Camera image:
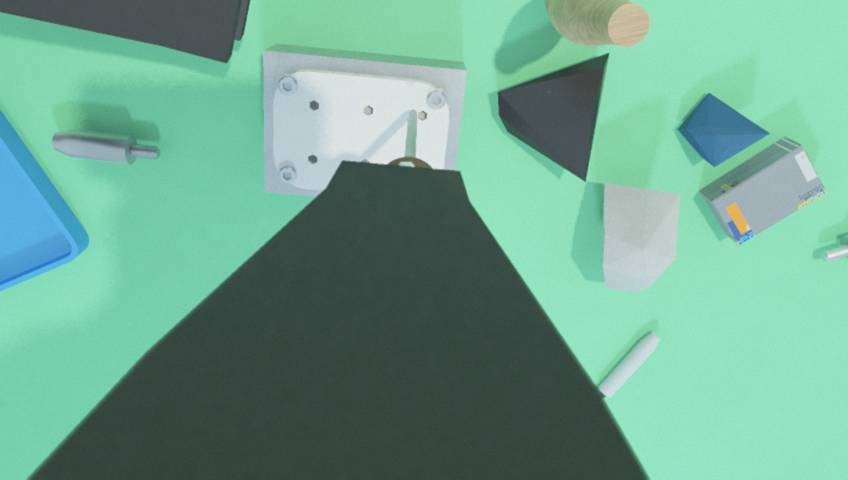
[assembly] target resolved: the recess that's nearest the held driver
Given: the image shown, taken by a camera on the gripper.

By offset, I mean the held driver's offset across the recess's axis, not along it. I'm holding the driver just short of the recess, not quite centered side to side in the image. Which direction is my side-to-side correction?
Rightward.

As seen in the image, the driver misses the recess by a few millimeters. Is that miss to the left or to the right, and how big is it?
To the left, 3.4 mm

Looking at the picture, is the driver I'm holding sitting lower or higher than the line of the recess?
higher
